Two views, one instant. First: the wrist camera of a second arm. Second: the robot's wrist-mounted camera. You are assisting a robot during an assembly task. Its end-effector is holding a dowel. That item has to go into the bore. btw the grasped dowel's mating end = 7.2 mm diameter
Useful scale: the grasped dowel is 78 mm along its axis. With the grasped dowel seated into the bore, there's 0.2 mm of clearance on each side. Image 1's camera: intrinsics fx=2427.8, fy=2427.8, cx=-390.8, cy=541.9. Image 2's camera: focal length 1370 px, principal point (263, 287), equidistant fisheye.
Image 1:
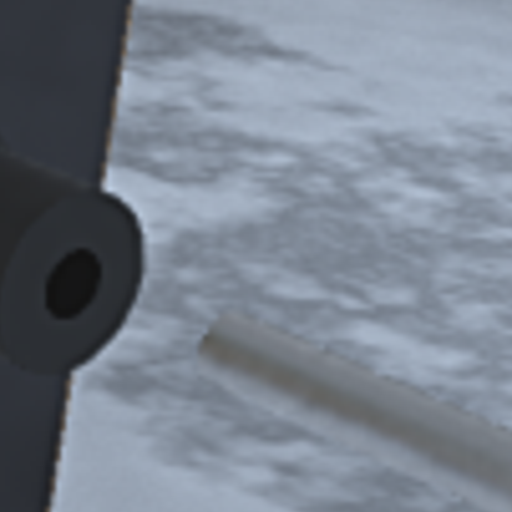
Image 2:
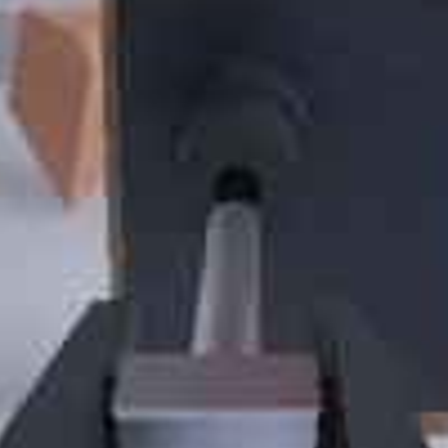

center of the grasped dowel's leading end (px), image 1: (218, 343)
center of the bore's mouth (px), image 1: (72, 284)
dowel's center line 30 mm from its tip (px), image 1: (472, 458)
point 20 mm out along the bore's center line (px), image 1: (215, 349)
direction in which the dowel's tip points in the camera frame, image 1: [-0.54, -0.39, 0.75]
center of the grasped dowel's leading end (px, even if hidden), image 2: (234, 224)
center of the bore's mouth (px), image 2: (237, 188)
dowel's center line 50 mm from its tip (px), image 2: (225, 371)
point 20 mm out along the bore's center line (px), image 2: (234, 229)
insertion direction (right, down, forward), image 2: [0.00, -0.35, 0.94]
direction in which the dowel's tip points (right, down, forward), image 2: [0.00, -0.35, 0.94]
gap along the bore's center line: 20.2 mm
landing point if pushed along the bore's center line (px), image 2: (237, 184)
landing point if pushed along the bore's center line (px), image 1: (74, 278)
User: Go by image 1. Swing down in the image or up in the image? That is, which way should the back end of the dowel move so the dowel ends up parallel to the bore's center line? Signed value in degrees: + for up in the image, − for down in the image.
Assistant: 0
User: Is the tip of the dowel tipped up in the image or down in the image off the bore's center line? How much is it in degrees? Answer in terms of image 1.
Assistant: 0 degrees
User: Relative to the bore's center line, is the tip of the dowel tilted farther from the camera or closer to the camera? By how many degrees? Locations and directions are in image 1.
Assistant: 0 degrees
